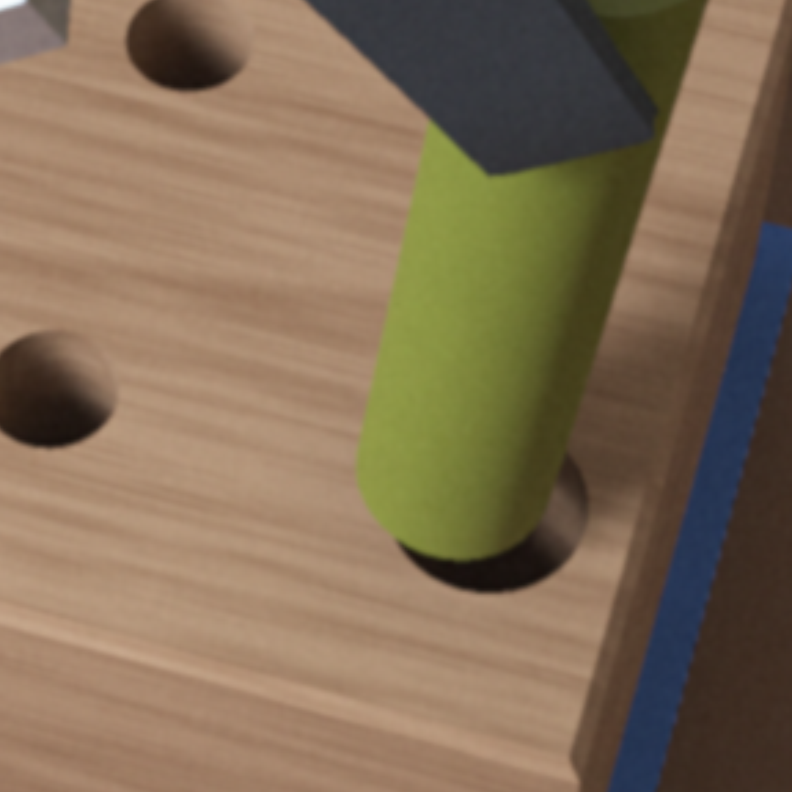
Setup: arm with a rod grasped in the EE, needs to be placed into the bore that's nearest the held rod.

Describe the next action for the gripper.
Tilt the rod's top 6° left, pivoting on its tip. Shift the rod 4 mm right. Then push it straight in.
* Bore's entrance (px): [487, 503]
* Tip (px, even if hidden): [451, 480]
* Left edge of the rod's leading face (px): [372, 470]
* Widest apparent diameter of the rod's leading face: 161 px
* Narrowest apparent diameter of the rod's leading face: 138 px
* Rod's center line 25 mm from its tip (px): [483, 361]
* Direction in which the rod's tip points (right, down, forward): [-0.08, 0.55, 0.83]
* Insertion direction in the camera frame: [0.03, 0.55, 0.84]
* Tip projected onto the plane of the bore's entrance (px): [450, 502]
